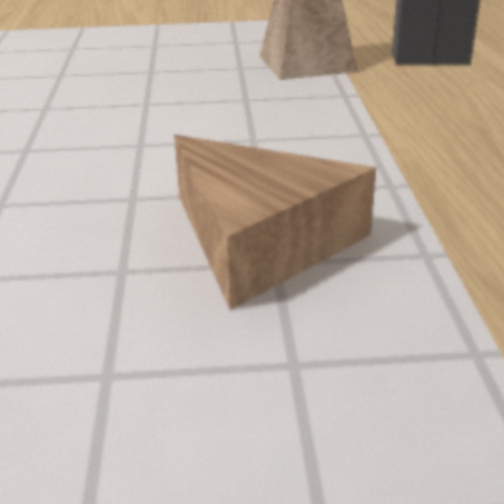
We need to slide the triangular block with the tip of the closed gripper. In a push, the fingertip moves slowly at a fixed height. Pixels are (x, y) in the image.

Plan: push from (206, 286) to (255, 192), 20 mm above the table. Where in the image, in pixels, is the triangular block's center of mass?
(258, 209)

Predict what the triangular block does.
It slides along with almost no turn.
